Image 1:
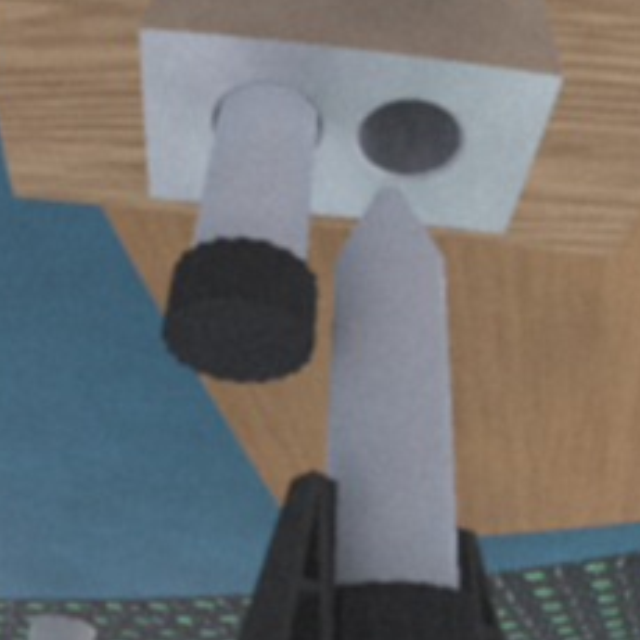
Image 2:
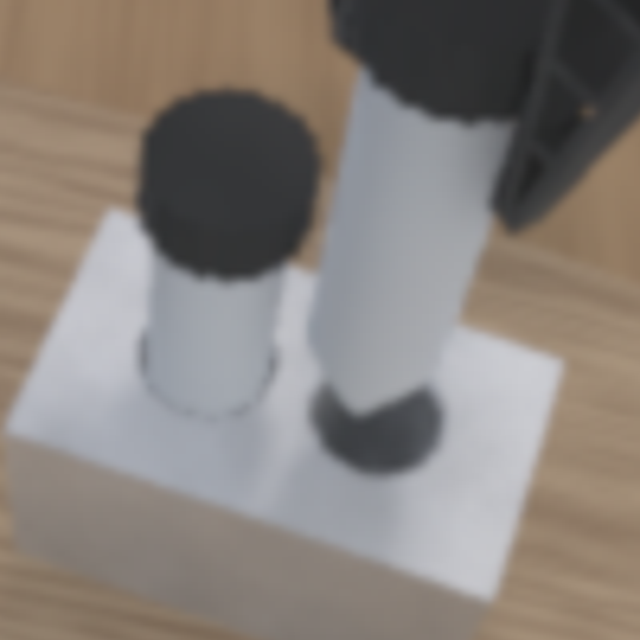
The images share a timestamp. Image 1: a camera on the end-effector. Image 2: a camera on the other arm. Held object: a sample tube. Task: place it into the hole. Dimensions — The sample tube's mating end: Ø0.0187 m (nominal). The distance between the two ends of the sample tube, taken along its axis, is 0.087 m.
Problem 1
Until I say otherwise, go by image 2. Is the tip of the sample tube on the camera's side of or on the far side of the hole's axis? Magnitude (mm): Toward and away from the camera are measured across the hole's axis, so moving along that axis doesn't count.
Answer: camera's side, 4 mm
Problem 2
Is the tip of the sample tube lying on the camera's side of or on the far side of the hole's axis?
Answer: camera's side
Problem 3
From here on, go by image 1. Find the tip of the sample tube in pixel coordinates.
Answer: (389, 194)
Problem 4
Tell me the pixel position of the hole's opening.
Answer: (409, 141)
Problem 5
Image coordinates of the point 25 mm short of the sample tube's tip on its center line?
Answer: (389, 304)
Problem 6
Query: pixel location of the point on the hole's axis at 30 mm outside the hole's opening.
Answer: (412, 265)
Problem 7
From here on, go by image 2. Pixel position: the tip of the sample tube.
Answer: (358, 398)
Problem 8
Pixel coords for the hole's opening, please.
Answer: (377, 414)
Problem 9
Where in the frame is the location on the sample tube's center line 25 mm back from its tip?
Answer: (385, 302)
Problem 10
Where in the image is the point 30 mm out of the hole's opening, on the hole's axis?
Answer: (411, 304)
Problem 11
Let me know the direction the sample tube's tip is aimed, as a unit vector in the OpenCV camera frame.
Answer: [-0.02, 0.40, 0.92]
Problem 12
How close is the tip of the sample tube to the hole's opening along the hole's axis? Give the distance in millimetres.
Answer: 10 mm
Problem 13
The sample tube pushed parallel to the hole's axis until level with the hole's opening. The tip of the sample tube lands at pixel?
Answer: (348, 432)
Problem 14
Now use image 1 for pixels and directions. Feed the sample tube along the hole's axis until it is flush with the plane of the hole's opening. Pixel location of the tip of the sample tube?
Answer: (389, 156)
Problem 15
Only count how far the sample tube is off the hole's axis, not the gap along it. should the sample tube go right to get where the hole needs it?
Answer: yes
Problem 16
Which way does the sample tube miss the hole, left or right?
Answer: left
